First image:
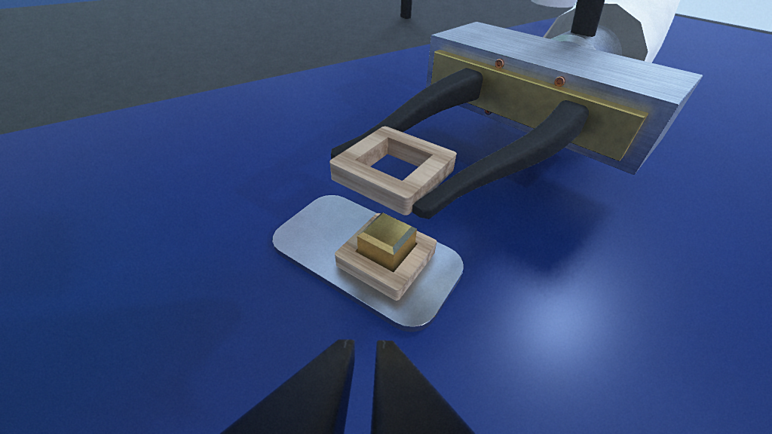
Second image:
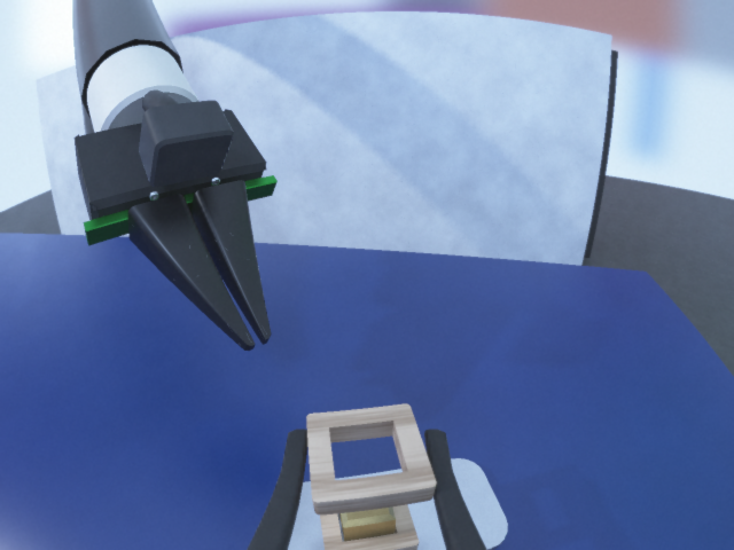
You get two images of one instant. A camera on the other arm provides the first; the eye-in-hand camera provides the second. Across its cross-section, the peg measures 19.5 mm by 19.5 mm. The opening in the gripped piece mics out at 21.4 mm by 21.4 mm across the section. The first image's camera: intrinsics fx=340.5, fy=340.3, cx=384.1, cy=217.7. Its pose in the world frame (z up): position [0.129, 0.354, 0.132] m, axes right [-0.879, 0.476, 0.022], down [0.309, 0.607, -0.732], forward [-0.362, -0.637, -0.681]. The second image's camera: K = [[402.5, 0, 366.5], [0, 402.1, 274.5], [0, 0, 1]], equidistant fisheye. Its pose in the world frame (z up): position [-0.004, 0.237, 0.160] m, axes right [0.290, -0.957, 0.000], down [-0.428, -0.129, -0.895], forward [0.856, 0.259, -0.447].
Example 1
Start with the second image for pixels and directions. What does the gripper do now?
Shift the gripped piece 2.9 mm away from the camera. Then push it straight on.

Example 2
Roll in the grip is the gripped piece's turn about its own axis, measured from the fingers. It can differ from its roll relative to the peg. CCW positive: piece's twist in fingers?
+8.8°

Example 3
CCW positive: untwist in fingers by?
-8.8°

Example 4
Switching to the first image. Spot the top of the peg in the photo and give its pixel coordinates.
x=387, y=229

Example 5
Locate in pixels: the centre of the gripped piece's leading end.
x=393, y=174

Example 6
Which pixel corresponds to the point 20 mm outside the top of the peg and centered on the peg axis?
x=388, y=194

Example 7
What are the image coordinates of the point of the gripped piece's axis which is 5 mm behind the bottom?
x=394, y=163

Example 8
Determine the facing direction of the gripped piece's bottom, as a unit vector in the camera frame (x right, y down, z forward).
[-0.02, 0.73, 0.68]

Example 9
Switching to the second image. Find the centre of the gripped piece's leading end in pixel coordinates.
x=366, y=463

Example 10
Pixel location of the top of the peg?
x=365, y=500

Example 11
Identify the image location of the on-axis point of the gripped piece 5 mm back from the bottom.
x=366, y=454

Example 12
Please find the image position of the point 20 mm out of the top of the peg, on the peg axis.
x=364, y=470

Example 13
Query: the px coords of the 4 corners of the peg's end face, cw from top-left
x=341, y=487, x=380, y=481, x=389, y=513, x=347, y=520

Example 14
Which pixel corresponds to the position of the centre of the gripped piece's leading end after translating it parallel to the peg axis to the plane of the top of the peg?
x=366, y=506

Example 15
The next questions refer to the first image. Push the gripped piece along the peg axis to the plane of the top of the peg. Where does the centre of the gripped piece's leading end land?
x=391, y=225

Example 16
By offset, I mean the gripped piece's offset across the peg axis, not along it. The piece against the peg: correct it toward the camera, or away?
toward the camera
